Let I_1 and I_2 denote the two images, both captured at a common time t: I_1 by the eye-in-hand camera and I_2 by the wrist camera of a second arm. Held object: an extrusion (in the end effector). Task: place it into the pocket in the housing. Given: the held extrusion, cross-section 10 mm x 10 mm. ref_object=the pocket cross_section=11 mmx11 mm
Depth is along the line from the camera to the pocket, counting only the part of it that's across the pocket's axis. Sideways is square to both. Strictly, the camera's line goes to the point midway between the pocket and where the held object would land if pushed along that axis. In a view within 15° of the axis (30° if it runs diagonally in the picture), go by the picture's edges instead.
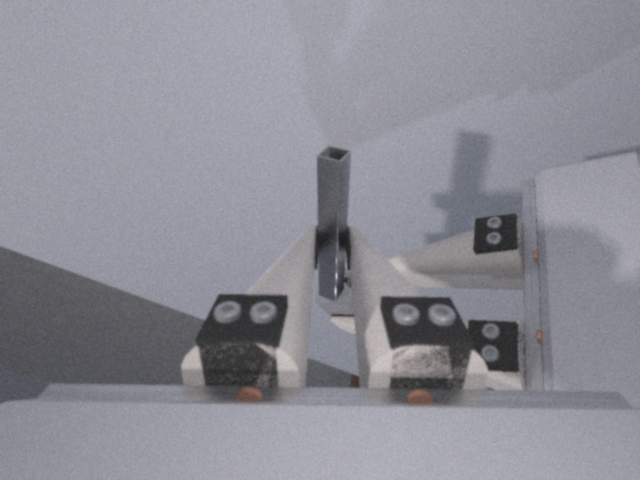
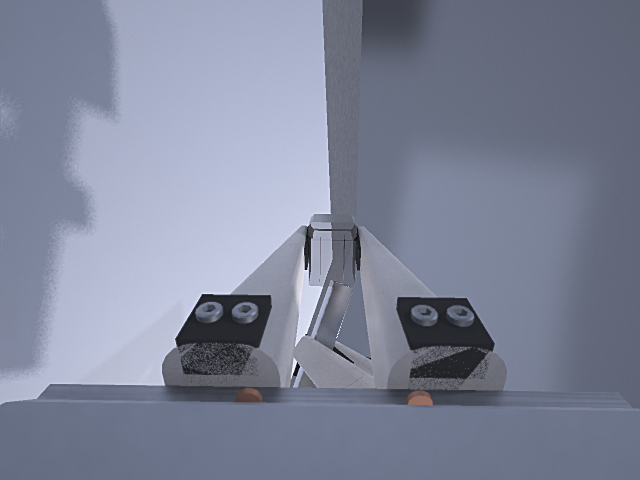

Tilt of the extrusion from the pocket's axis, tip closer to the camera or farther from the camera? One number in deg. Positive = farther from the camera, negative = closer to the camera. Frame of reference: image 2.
+21

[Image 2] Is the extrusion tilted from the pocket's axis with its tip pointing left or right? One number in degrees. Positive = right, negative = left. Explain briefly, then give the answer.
Tip at [342, 283]
30 mm back along its center line: [320, 345]
If it were straight, that would be at [340, 340]
The difference has a component of 19.5 px left
At about 2.08 px/mm, that's 19.5 / 2.08 = 9.4 mm
Its back end leans asin(9.4 / 30) = 18° that way, so its tip points right
So: +18

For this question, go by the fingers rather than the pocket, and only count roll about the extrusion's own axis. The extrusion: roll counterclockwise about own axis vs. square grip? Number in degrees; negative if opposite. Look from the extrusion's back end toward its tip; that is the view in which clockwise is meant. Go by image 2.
-25

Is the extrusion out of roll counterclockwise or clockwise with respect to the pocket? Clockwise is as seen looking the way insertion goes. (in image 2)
clockwise

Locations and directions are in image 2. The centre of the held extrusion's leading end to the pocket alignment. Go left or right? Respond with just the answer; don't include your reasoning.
left

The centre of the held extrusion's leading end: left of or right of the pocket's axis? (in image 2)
right

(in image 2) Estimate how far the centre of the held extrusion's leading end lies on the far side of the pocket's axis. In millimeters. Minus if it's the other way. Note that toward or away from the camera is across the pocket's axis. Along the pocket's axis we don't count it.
+0.3
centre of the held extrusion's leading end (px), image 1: [331, 291]
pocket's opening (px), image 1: [336, 285]
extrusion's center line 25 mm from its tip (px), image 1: [332, 256]
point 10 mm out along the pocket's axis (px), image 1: [328, 276]
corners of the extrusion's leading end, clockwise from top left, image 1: [326, 281], [344, 288], [336, 302], [318, 295]
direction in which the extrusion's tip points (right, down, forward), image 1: [-0.01, 0.77, 0.64]
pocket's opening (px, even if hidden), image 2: [331, 277]
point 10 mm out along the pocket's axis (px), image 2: [331, 297]
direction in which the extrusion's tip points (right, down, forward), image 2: [0.34, -0.94, 0.09]
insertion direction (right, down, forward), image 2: [0.01, -0.97, -0.25]
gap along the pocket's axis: 3.3 mm
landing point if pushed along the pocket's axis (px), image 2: [342, 277]
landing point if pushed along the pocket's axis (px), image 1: [333, 294]

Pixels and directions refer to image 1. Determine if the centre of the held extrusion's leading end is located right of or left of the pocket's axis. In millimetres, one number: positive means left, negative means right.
+4.0

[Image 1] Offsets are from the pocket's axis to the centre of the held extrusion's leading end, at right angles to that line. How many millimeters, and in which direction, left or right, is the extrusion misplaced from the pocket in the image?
4.0 mm, left
